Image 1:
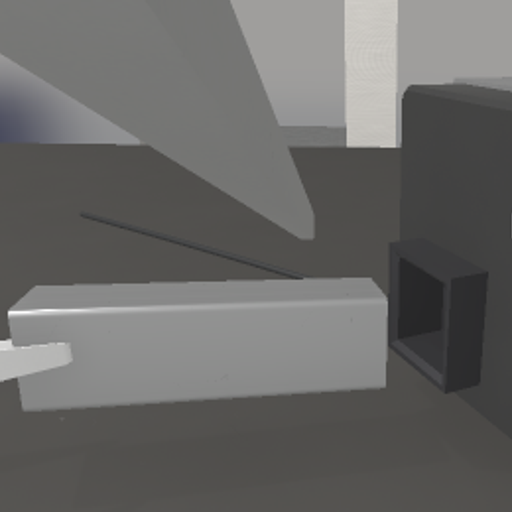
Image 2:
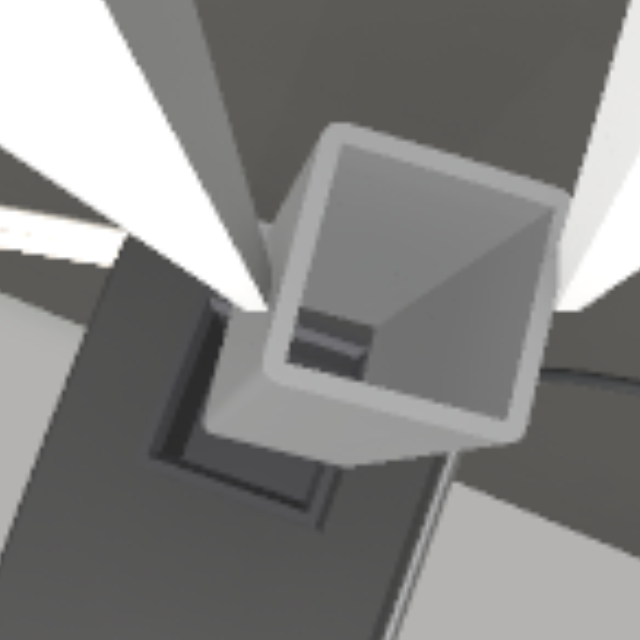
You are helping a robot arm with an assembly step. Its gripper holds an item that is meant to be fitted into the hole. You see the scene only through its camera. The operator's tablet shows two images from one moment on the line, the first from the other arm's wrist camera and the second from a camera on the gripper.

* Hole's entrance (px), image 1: [416, 315]
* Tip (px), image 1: [377, 330]
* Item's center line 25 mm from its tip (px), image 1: [300, 334]
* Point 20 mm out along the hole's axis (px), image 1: [360, 327]
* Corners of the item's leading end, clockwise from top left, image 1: [369, 276], [387, 298], [385, 390], [368, 358]
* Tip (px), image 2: [296, 373]
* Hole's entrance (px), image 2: [257, 402]
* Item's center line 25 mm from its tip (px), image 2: [316, 359]
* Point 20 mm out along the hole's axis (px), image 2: [241, 380]
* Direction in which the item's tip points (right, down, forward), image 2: [-0.22, 0.01, 0.97]
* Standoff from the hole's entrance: 10.4 mm
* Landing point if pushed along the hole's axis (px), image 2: [302, 385]
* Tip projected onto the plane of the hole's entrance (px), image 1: [404, 325]
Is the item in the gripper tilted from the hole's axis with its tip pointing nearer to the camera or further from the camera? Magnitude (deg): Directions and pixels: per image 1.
Nearer, 13.1°
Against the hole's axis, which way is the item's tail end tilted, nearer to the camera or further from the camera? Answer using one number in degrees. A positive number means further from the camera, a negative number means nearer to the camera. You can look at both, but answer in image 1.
13.1
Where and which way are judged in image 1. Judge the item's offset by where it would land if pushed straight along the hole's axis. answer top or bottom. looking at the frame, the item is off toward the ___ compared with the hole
bottom
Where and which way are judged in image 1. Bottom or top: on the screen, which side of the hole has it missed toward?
bottom
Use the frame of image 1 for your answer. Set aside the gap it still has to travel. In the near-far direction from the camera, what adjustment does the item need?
Move it nearer the camera.
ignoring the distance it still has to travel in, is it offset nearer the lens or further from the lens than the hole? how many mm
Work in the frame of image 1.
further from the lens, 9.4 mm
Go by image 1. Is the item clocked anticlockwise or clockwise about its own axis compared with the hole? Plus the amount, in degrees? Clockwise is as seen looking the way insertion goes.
Anticlockwise, 6.4°
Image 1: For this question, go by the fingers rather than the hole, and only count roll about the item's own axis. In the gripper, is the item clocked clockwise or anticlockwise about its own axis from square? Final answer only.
Clockwise
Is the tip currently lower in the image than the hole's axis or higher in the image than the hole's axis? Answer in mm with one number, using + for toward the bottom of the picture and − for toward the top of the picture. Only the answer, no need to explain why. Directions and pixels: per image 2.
-3.4
